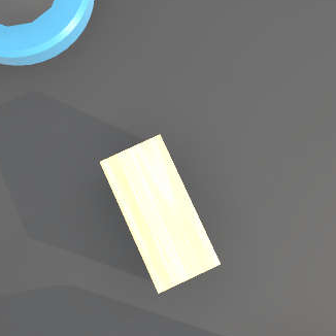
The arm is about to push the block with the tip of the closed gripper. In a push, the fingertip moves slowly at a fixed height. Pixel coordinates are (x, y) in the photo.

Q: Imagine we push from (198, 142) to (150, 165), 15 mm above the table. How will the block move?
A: It slides, and turns counterclockwise by about 30° (seen from above).
